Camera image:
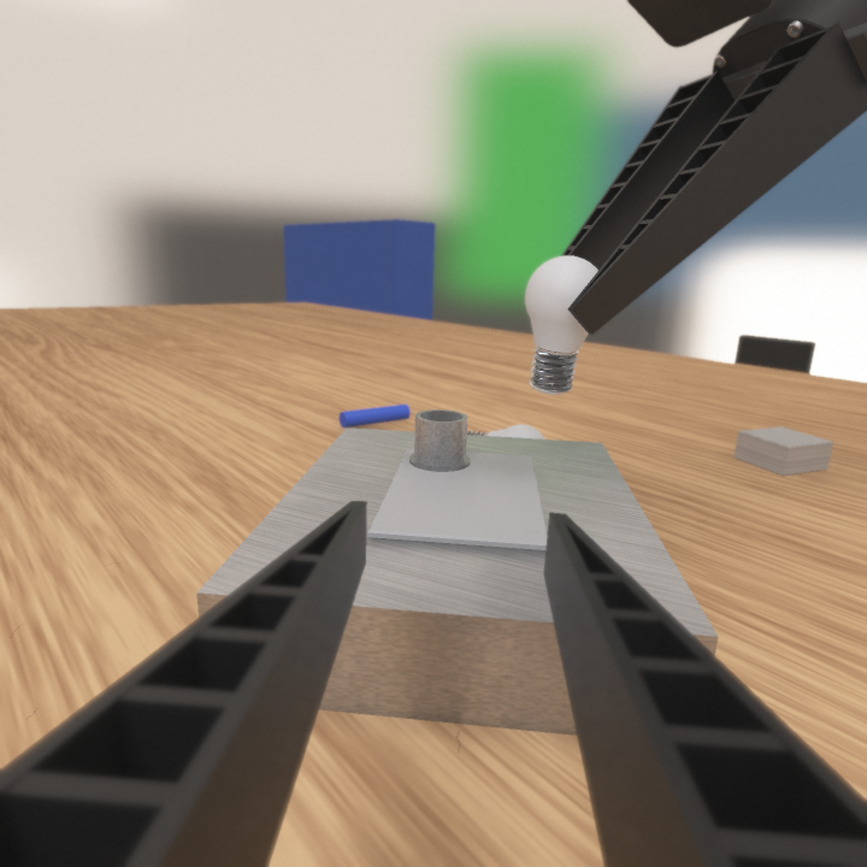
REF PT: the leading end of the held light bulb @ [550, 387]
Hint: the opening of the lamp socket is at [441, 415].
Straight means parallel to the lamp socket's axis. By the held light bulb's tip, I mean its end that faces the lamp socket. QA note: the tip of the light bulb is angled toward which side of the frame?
Left
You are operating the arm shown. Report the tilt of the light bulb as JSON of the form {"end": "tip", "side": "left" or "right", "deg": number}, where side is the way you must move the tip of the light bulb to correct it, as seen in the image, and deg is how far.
{"end": "tip", "side": "right", "deg": 4}
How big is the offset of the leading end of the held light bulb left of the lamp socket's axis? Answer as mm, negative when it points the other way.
-42.2
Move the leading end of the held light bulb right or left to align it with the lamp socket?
left
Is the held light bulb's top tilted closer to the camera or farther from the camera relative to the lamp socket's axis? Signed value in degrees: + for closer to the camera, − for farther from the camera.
9
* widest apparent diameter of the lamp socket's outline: 43 px
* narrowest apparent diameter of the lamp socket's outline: 11 px
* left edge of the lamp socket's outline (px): [419, 414]
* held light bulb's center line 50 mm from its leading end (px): [572, 256]
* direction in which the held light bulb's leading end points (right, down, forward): [-0.08, 0.90, 0.42]
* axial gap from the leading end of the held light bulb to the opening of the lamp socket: 13.5 mm
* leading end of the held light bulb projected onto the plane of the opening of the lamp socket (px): [547, 420]
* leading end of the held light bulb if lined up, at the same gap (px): [442, 382]
